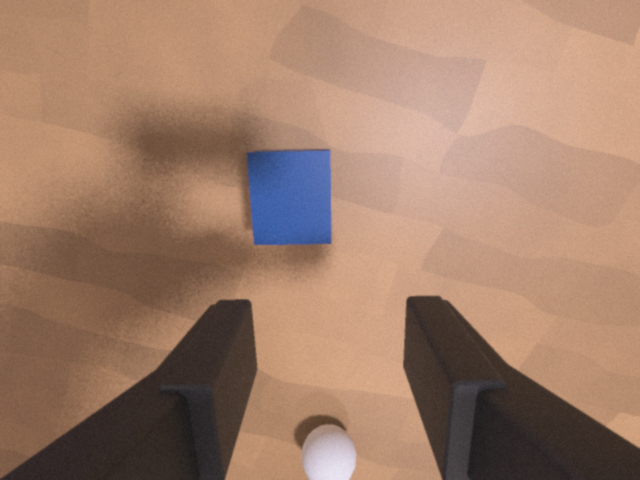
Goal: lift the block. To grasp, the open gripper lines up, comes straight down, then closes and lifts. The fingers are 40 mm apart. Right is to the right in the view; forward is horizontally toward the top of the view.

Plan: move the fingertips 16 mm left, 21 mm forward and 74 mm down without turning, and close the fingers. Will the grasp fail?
No

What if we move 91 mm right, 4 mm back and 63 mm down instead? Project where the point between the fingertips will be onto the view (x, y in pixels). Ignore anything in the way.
[529, 267]

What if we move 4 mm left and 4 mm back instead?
[313, 348]

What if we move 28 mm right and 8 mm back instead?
[430, 360]

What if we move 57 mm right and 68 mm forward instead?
[604, 52]

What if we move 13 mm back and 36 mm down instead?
[327, 314]

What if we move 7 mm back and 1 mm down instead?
[329, 355]

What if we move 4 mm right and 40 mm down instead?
[337, 277]
